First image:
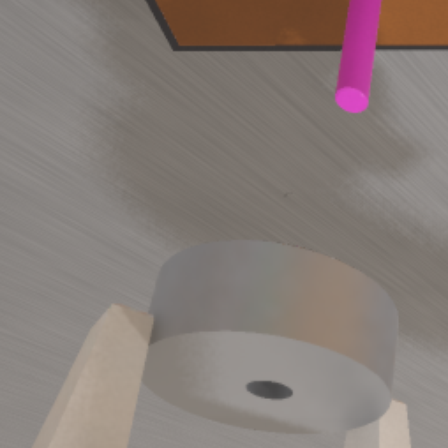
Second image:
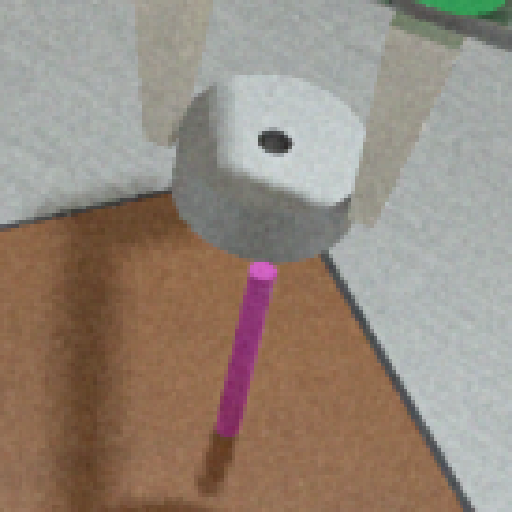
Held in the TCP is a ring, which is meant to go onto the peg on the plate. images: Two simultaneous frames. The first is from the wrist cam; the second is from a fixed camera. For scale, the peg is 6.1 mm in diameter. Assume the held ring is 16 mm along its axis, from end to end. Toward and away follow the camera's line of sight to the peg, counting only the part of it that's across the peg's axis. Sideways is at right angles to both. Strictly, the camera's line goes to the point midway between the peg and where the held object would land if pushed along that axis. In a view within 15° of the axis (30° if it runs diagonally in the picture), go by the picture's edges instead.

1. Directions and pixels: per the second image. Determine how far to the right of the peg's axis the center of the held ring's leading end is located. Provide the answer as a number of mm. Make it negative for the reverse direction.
-3.5
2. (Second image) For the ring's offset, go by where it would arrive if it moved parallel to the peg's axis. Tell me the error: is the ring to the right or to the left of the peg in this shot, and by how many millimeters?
To the left, 3.5 millimeters
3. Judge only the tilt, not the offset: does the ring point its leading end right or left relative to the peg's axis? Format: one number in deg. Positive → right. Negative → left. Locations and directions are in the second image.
0
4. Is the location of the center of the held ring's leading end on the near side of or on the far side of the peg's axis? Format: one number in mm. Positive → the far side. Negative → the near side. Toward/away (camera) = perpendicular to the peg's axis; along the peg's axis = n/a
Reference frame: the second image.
-12.8
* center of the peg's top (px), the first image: (351, 101)
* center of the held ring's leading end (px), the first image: (283, 307)
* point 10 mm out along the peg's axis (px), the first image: (345, 142)
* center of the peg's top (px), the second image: (263, 269)
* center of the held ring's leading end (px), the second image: (263, 192)
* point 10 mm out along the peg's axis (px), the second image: (269, 241)
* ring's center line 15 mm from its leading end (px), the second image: (274, 145)
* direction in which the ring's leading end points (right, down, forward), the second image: [-0.02, 0.69, 0.72]
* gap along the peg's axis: 39.5 mm
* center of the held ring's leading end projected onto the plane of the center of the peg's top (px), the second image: (238, 308)
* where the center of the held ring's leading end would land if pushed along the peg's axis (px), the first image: (312, 136)
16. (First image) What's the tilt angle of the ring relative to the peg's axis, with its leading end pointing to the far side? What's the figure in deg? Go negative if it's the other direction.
0
